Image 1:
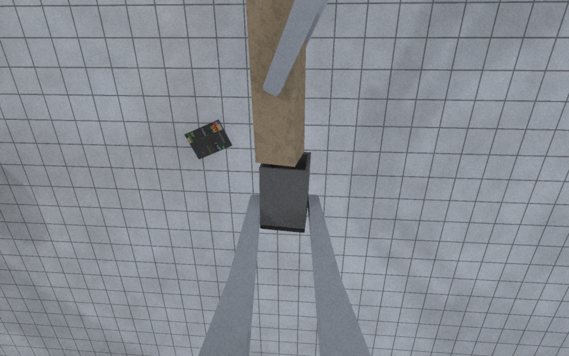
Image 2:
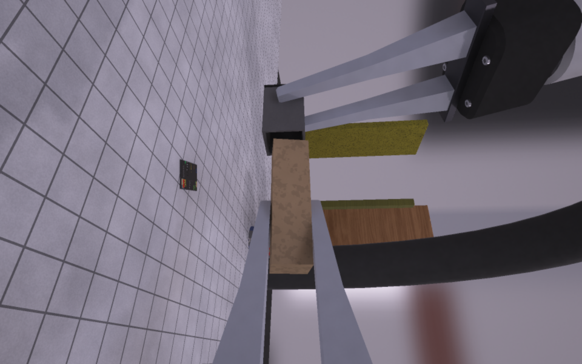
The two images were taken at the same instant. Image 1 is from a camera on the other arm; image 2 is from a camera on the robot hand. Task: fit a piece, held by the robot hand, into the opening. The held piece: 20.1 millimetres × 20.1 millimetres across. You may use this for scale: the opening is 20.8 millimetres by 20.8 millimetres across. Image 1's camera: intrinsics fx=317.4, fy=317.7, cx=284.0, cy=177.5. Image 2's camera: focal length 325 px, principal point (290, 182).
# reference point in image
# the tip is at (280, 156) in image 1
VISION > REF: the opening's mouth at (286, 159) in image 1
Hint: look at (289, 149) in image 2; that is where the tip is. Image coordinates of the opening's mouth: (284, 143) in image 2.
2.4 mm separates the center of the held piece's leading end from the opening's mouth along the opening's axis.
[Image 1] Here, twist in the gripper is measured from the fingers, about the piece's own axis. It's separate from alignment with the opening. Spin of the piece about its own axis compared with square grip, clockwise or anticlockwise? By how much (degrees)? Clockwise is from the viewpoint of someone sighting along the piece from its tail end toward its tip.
6° clockwise
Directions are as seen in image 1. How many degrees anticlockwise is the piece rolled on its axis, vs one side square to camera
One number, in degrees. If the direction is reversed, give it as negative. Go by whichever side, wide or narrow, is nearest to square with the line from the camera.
-17
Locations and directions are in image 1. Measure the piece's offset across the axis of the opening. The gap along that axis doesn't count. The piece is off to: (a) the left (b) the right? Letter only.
a
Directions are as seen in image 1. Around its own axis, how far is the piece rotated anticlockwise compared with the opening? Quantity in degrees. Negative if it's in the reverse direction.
-9
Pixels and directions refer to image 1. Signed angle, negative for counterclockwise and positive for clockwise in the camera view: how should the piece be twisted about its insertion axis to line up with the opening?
-9°
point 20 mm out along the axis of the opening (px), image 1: (287, 122)
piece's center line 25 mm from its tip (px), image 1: (279, 108)
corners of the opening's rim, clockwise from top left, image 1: (270, 150), (307, 153), (304, 169), (263, 166)
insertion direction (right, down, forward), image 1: [-0.02, 0.89, 0.46]
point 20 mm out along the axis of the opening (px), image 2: (284, 171)
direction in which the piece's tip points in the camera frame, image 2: [-0.01, -0.88, 0.47]
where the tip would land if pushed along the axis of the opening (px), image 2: (289, 146)
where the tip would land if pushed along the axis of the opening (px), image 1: (280, 161)
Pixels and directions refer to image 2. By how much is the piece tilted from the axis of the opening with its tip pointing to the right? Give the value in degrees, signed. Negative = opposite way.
0
